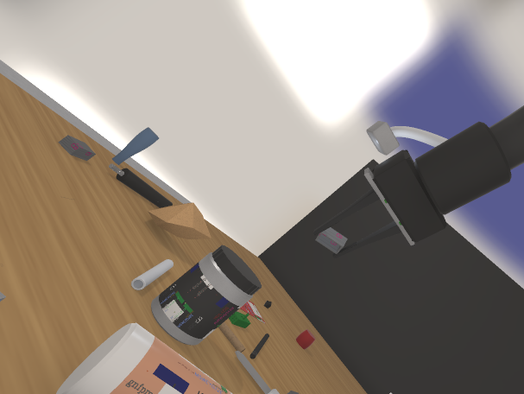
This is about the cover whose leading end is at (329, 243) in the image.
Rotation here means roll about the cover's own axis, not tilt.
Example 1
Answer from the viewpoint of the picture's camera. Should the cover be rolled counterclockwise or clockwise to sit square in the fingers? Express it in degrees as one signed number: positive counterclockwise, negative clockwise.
-25
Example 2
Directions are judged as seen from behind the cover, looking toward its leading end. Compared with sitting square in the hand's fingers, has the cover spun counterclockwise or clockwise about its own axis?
clockwise
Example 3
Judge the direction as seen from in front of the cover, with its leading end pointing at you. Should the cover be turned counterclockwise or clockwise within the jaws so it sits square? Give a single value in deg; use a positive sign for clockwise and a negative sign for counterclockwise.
25
